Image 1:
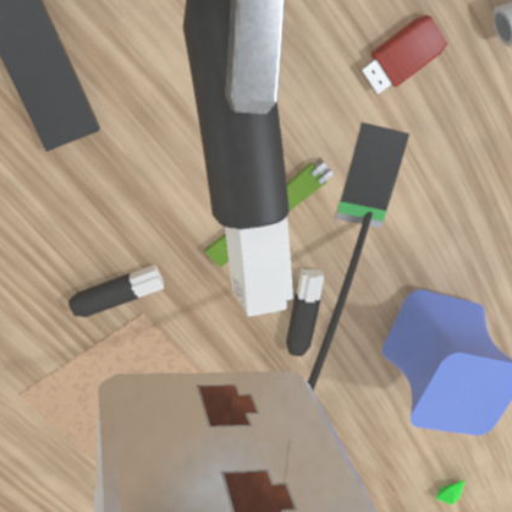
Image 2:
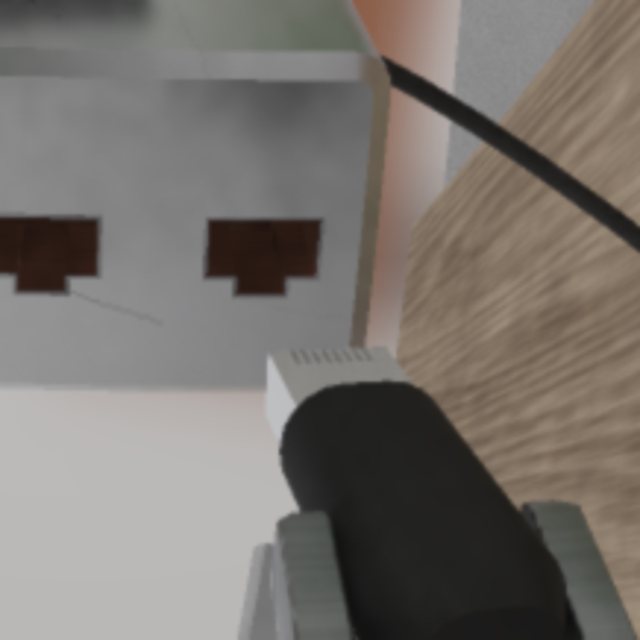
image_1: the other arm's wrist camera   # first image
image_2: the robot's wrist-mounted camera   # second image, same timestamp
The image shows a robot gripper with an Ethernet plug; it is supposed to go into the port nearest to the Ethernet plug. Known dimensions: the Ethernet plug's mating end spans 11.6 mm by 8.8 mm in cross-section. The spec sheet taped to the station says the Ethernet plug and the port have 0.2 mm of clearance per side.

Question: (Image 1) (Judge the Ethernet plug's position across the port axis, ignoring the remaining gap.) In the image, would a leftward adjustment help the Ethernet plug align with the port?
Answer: Yes
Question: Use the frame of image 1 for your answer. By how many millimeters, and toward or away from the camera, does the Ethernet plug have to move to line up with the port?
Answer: 5.9 mm toward the camera.
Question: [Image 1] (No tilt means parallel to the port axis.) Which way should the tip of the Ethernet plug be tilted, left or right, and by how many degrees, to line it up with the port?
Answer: Left, 12 degrees
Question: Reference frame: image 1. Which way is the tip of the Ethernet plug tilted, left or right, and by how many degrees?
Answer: Right, 12 degrees
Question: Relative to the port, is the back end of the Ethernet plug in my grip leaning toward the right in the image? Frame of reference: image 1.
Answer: No
